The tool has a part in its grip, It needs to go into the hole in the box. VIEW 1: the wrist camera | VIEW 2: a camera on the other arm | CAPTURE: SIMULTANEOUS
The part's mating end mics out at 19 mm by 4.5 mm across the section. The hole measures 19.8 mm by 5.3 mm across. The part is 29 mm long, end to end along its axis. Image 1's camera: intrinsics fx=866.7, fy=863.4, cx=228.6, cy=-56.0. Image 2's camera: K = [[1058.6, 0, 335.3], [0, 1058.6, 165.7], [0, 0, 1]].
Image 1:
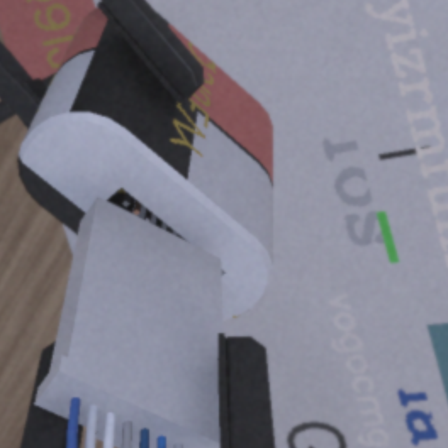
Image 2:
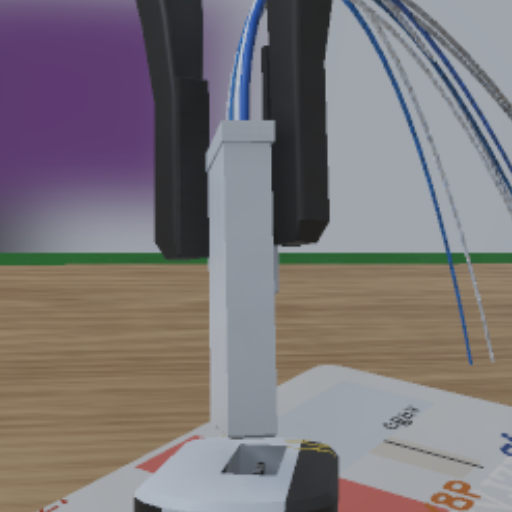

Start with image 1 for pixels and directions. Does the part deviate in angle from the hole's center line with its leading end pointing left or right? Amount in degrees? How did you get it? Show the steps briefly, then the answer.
Leading end at [151, 238]
20 mm back along its center line: [142, 355]
If it were straight, that would be at [128, 358]
The difference has a component of 13.2 px right
At about 8.96 px/mm, that's 13.2 / 8.96 = 1.5 mm
Its tail end leans asin(1.5 / 20) = 4° that way, so its leading end points left
Answer: left, 4°
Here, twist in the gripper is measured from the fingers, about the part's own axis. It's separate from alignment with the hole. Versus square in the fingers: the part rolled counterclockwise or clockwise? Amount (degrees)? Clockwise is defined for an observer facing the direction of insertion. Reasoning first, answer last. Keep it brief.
Across its leading end, its midline runs from [89, 207] to [211, 268]
Square in the fingers, that would run from [80, 239] to [222, 238]
So it's rolled about 32° clockwise
Answer: clockwise, 32°
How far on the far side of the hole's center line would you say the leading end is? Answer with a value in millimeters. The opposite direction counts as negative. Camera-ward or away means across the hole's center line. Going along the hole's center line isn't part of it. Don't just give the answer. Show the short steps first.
Image 1: leading end at [151, 238], hole at [161, 241]
Image 2: leading end at [241, 430], hole at [256, 458]
Let g be the gap along the axis, d the offset away from image 1's camera, and s the offset to the right in image 1
s ≈ -1.4 mm
In image 1 it looks -0.1 mm out along the axis: 0.65 g + 0.76 d + 0.01 s = -0.1
In image 2 it looks 2.6 mm out along the axis: 0.99 g + 0.07 d + 0.13 s = 2.6
Solving: g = 3.0 mm, d = -2.7 mm
Answer: -2.7
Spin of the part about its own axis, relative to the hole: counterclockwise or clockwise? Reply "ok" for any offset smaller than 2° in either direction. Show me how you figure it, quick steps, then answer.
Across its leading end, its midline runs from [89, 207] to [211, 268]
Matched to the hole, that would run from [98, 197] to [203, 278]
So it's rolled about 12° counterclockwise
Answer: counterclockwise
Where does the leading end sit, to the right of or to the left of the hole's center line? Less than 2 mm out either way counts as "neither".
neither
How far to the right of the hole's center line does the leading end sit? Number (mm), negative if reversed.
-1.4
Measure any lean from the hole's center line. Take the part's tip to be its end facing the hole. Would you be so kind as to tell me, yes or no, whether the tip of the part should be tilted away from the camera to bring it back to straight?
No
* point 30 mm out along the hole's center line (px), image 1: [127, 432]
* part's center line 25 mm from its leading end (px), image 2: [237, 182]
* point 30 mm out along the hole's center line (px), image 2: [270, 166]
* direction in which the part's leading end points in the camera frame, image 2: [0.03, 0.99, -0.16]
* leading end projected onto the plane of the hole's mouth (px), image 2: [240, 462]
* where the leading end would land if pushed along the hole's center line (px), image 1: [154, 223]
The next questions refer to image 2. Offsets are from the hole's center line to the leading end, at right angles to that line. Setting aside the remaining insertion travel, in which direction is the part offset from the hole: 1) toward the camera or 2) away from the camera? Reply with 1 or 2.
1
